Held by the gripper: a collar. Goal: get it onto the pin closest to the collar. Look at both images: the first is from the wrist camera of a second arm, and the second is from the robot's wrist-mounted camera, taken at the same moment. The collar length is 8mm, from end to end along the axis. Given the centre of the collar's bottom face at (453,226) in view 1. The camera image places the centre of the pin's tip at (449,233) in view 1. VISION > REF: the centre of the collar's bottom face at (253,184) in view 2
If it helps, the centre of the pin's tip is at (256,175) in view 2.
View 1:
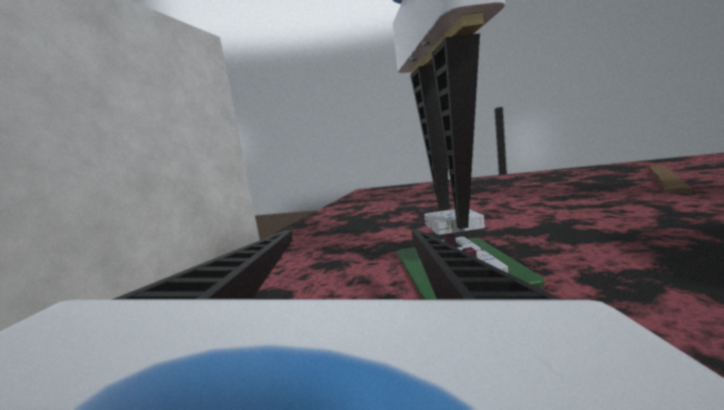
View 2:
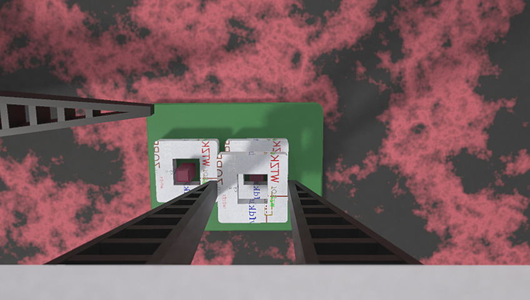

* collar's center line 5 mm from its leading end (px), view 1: (452,219)
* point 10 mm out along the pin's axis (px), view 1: (447,220)
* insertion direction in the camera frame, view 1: [0.13, 0.98, 0.17]
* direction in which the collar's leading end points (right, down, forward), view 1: [0.13, 0.98, 0.17]
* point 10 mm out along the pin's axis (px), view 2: (255,180)
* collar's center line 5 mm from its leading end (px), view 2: (252,187)
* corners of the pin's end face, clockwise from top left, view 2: (251,170), (261,170), (261,180), (251,180)
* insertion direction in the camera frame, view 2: [0.01, -0.16, 0.99]
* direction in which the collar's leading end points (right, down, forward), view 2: [0.01, -0.16, 0.99]
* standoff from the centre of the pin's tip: 0.56 cm
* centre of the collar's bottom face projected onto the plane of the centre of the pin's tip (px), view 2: (253,181)
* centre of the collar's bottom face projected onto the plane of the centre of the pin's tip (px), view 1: (454,233)

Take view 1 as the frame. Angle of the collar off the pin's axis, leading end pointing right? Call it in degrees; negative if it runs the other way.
0

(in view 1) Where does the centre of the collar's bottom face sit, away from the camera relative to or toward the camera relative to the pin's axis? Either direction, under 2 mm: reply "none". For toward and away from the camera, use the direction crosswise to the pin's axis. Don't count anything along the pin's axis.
none

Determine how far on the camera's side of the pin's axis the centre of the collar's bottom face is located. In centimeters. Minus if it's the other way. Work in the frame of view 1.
0.03

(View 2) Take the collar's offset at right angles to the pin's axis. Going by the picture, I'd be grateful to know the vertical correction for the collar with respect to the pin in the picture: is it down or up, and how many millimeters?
Up, 3.2 mm

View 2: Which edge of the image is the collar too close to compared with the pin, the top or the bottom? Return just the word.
bottom
